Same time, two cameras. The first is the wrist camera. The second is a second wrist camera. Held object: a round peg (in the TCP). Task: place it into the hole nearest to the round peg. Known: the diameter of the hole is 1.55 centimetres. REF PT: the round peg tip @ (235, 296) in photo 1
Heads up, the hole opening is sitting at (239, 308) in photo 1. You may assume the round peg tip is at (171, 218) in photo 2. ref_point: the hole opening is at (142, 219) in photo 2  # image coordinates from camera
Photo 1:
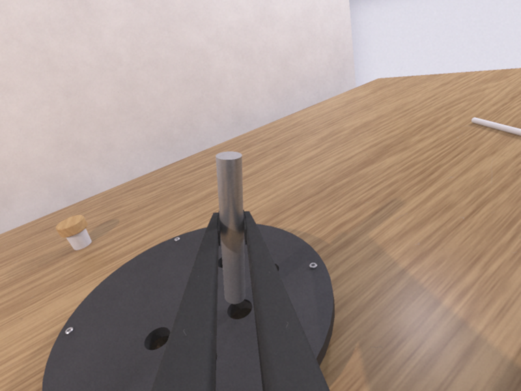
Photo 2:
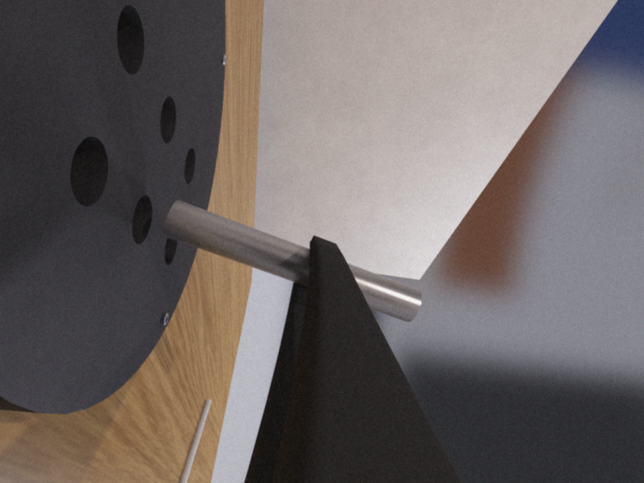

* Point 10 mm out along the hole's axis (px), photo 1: (235, 296)
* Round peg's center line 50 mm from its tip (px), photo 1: (231, 224)
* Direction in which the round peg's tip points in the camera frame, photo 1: [0.01, 0.90, 0.44]
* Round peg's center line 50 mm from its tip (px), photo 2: (315, 270)
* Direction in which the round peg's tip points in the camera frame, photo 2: [-0.92, -0.35, -0.17]
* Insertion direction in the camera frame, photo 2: [-0.98, -0.15, -0.11]
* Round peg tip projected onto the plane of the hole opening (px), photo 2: (146, 214)
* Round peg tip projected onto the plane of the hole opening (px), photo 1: (238, 305)
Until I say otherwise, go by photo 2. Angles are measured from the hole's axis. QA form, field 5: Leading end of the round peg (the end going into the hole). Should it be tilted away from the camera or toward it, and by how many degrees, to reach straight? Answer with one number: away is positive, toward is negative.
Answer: 4°
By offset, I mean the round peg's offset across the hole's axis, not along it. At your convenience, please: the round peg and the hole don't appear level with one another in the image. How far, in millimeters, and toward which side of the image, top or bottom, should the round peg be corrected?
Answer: Toward the bottom, 1.9 mm
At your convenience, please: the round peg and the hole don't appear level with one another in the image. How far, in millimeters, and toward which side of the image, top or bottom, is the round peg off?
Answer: Toward the top, 1.9 mm
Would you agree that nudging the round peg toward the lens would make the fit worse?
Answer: No
